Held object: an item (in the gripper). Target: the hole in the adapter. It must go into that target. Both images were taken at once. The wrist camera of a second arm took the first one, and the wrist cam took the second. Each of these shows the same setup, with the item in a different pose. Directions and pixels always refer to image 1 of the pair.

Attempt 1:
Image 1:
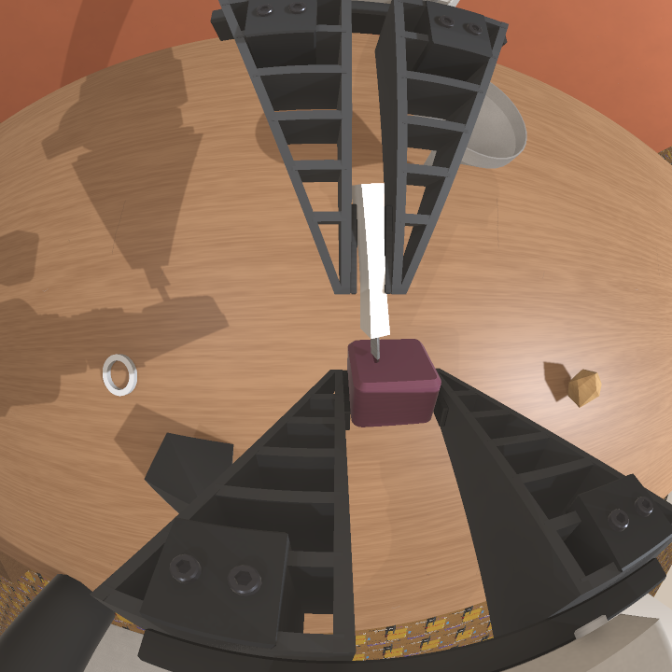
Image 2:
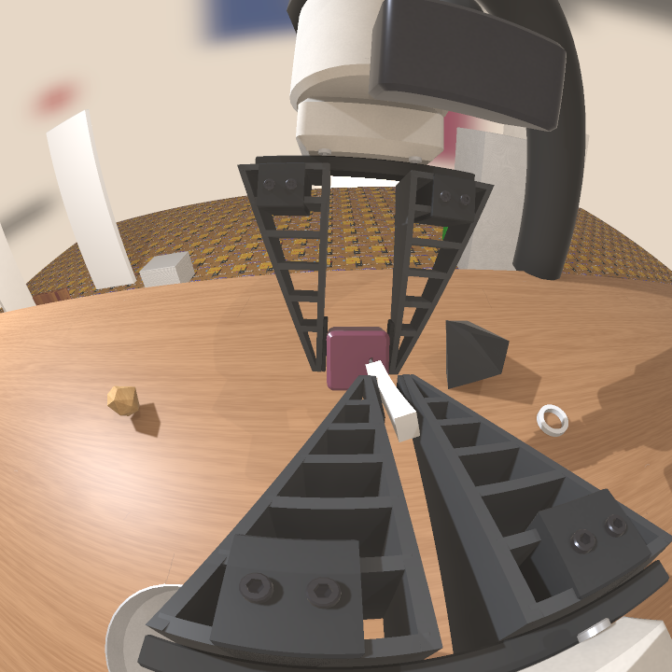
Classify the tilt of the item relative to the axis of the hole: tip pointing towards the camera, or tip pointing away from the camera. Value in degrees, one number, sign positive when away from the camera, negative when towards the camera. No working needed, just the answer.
-4

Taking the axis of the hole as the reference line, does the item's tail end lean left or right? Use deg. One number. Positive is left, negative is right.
6

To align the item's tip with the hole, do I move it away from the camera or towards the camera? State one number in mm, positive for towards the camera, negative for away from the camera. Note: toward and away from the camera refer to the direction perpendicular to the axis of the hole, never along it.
0.2

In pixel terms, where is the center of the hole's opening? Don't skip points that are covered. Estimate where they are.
[375, 357]

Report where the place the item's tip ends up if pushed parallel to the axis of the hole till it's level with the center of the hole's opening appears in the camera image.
[375, 357]

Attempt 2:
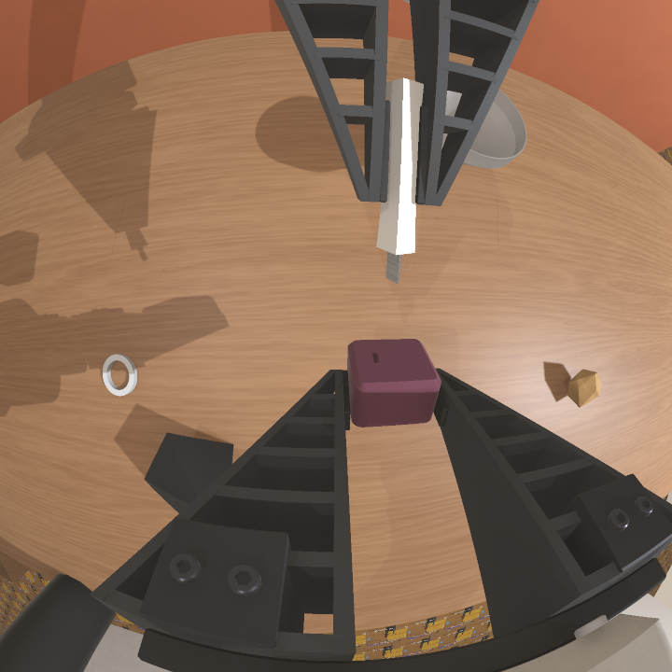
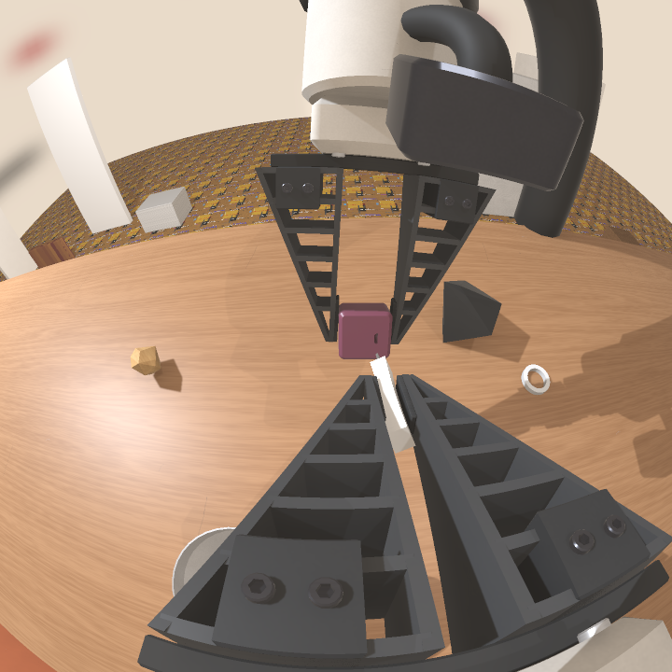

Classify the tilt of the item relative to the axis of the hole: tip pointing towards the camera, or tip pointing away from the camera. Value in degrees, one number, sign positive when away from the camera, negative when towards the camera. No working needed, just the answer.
0

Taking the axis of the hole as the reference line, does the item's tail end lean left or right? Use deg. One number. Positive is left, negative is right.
0

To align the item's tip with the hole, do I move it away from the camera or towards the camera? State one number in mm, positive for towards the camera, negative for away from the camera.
-2.0

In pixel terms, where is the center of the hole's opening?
[375, 357]

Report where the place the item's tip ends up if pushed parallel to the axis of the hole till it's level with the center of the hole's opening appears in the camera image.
[384, 362]

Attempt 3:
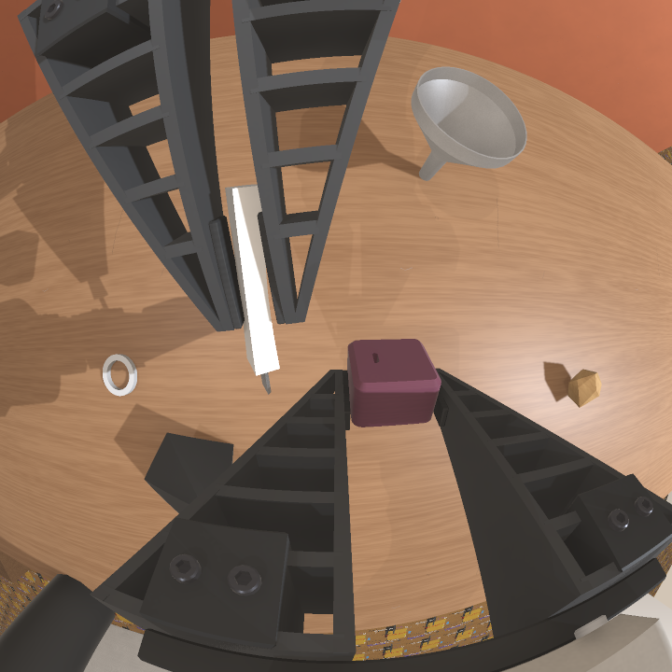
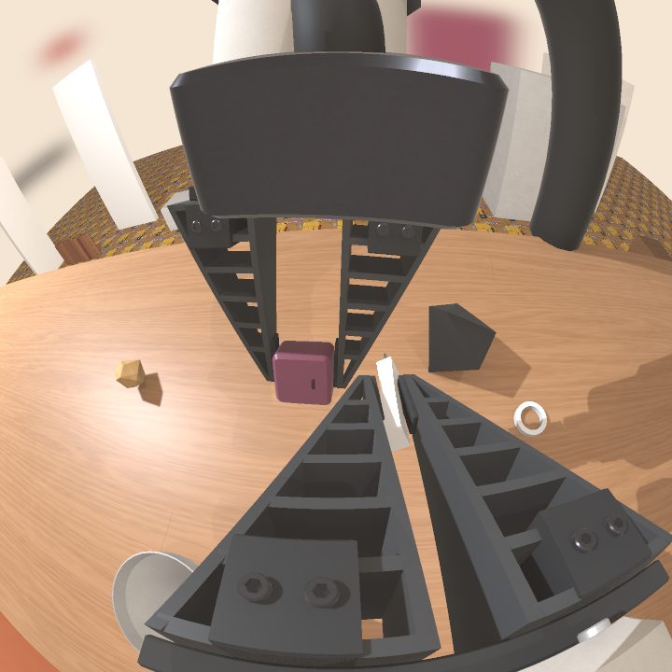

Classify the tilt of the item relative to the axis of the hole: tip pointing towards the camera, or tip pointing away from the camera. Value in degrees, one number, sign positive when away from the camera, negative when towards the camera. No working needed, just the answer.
0

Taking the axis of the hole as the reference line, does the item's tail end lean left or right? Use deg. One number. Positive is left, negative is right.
0

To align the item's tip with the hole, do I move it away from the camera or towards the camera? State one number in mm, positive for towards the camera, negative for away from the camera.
-15.0

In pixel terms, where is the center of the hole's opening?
[375, 357]

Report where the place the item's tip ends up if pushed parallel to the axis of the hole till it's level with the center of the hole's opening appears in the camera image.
[267, 392]

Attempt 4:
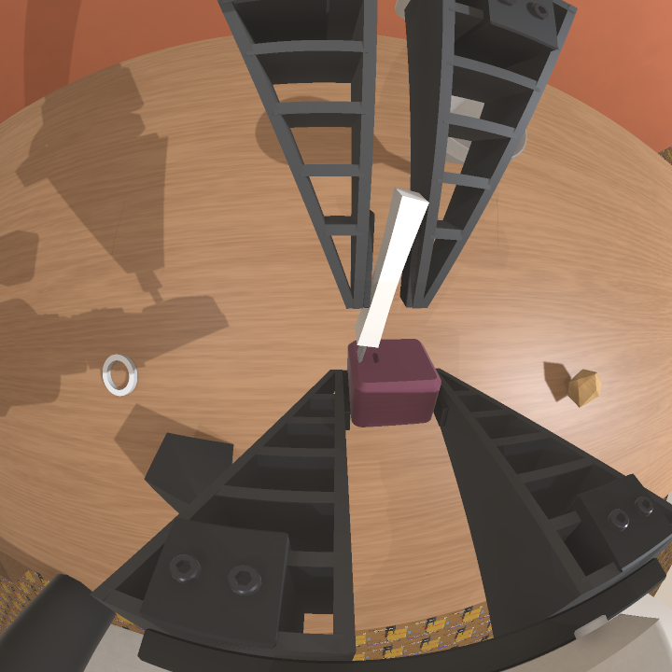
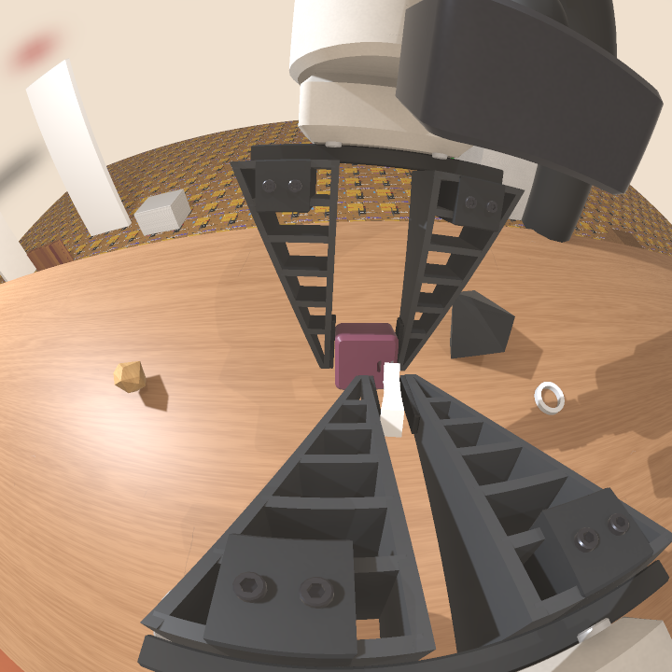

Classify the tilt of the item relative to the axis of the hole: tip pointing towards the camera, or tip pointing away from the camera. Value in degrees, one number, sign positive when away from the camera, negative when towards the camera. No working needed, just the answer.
8

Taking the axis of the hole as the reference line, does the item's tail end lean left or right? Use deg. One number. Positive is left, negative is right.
-11

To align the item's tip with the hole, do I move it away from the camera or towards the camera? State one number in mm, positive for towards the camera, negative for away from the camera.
-1.3

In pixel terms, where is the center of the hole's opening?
[375, 357]

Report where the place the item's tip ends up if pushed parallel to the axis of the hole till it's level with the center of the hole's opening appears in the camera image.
[359, 358]

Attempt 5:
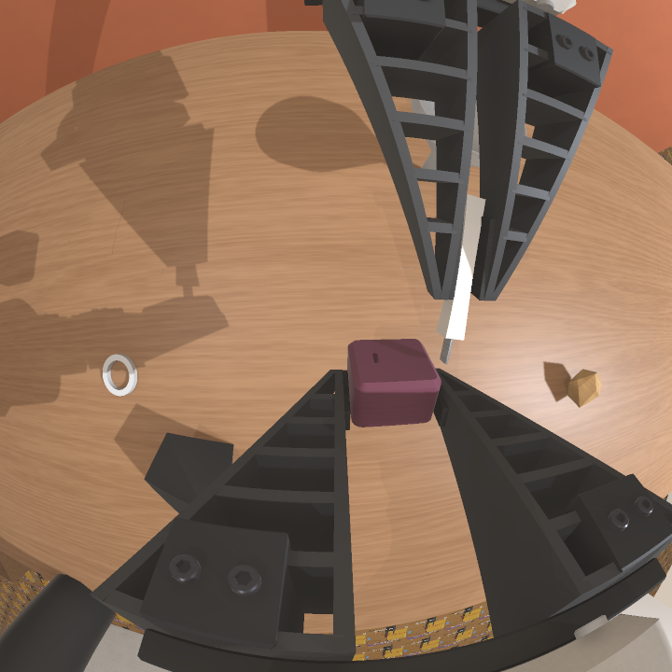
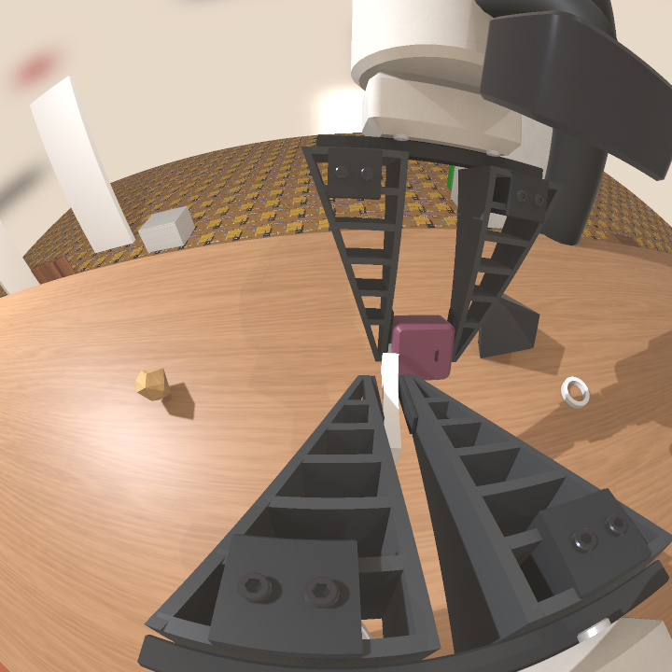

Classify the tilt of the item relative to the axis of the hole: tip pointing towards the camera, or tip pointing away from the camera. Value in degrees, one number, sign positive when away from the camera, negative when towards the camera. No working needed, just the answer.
-19

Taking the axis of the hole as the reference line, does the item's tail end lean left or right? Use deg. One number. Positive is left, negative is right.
-2

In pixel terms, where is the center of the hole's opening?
[375, 357]

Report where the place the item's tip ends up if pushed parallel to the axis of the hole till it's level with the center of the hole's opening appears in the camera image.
[443, 364]

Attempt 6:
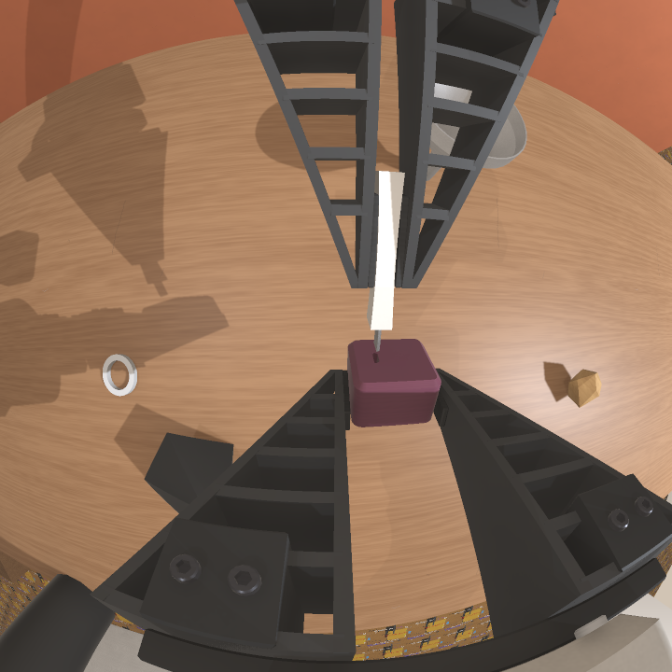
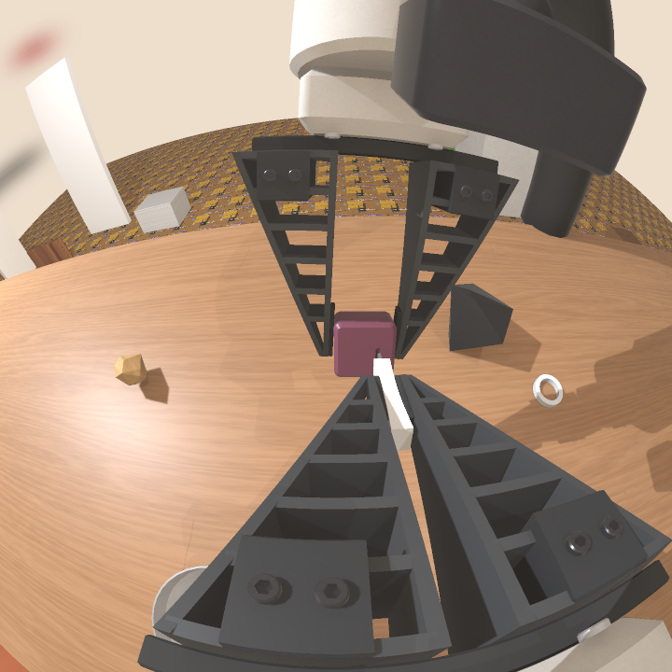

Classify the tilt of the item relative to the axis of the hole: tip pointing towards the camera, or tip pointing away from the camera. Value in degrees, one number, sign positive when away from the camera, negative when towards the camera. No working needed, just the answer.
0

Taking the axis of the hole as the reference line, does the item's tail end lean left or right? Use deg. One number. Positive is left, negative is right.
0

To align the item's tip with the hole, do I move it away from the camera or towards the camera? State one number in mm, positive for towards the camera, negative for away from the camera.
0.0

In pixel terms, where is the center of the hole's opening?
[375, 357]

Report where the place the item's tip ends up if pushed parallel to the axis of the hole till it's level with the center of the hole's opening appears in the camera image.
[375, 357]
